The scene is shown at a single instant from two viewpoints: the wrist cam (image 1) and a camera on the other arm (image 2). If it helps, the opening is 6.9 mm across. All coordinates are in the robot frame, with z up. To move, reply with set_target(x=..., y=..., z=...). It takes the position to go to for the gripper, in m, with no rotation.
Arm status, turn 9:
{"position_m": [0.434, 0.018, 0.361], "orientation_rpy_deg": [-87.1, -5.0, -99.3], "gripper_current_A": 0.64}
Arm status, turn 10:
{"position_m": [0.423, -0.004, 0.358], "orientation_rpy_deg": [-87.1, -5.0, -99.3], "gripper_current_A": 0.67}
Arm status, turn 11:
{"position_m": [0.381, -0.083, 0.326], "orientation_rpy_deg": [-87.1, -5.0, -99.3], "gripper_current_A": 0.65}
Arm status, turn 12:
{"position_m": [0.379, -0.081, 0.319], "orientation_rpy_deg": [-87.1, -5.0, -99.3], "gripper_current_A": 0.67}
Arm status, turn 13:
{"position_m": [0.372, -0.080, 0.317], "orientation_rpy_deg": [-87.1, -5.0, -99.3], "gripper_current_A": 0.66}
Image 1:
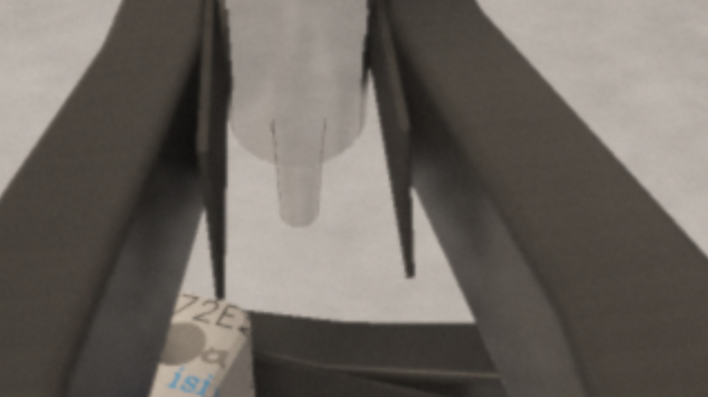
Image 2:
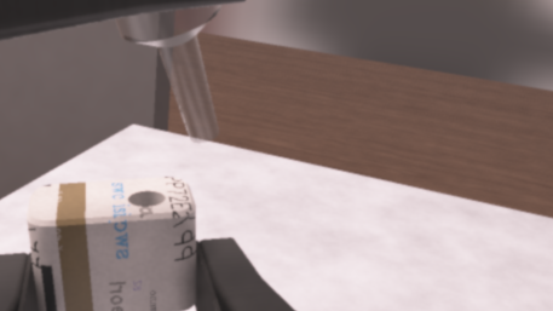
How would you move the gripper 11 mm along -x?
set_target(x=0.361, y=-0.080, z=0.317)
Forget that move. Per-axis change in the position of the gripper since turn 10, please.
[-0.051, -0.076, -0.041]
